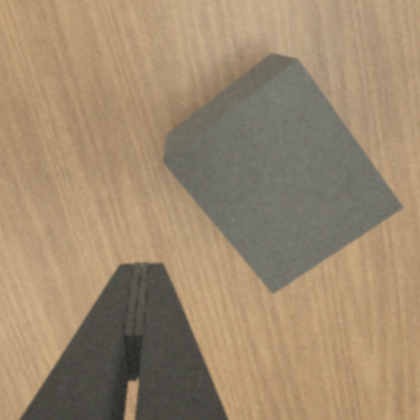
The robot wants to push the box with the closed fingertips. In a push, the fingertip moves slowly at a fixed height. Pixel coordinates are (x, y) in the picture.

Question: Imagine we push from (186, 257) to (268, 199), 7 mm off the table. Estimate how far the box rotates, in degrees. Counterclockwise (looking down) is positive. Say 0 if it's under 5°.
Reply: 27
